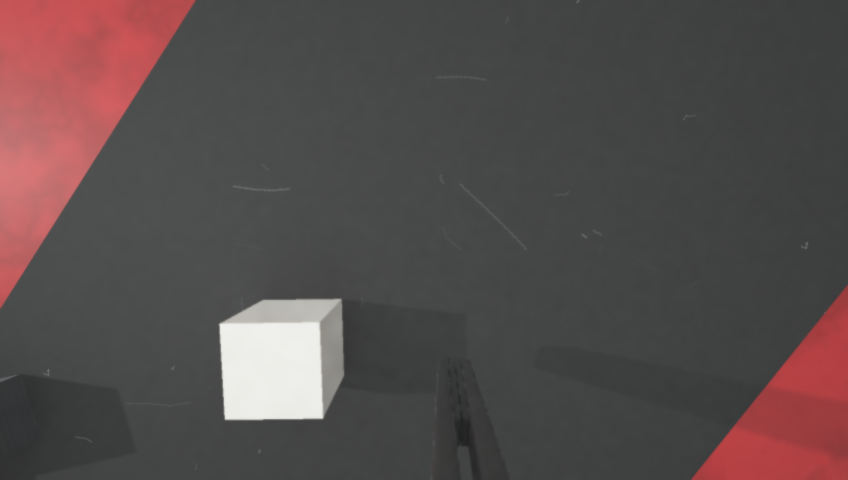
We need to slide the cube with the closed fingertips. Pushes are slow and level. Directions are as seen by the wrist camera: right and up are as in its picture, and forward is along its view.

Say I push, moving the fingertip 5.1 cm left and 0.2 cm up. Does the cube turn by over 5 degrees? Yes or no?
No
